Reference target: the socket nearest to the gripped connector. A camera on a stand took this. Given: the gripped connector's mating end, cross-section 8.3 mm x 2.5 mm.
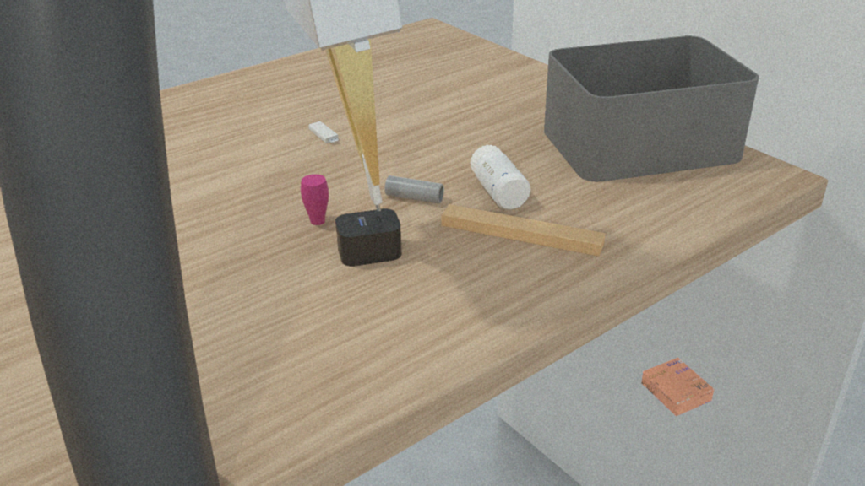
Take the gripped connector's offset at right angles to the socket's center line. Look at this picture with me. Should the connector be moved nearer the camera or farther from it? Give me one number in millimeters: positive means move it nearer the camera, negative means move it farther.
+3.0 mm
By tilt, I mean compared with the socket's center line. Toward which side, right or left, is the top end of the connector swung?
left
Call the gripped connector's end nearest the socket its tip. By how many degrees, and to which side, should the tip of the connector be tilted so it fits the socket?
7° to the left
